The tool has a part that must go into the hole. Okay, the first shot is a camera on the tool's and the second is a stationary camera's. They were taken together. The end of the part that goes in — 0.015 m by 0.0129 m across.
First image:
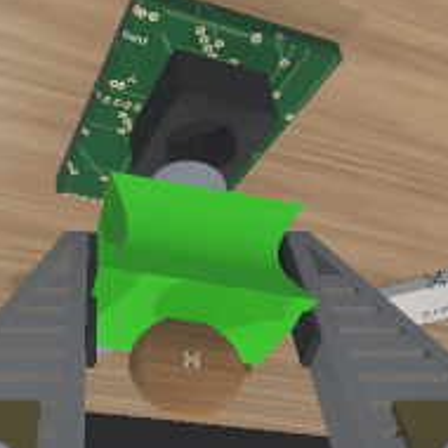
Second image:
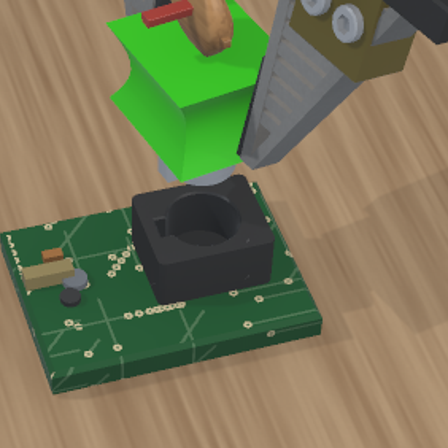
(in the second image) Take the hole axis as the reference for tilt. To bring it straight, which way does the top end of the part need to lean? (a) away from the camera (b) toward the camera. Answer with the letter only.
b
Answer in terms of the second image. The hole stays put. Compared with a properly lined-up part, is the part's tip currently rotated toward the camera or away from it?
The tip is rotated 5° toward the camera.
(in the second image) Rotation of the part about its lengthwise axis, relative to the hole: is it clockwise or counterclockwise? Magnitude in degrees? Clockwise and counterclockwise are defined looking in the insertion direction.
counterclockwise, 10°
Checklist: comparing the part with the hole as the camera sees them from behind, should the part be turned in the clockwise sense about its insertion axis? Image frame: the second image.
Yes
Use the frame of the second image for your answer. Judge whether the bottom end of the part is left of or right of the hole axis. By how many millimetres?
left, 0.6 mm
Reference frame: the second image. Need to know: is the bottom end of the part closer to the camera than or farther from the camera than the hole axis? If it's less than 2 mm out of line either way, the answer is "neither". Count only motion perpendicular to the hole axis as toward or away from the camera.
farther
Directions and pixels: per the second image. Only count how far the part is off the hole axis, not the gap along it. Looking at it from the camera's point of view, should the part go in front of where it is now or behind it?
front
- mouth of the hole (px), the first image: (201, 150)
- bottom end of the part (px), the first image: (187, 185)
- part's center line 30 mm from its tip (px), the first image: (185, 350)
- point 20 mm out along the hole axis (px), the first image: (212, 241)
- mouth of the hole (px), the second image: (202, 218)
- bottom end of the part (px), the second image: (202, 165)
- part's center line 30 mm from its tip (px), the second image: (202, 25)
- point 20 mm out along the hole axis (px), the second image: (206, 138)
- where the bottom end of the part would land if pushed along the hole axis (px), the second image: (200, 203)
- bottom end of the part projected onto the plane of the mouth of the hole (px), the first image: (183, 142)
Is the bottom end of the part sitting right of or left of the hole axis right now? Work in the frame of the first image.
left
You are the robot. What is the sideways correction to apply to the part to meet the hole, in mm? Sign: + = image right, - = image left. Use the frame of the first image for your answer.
+3.0 mm
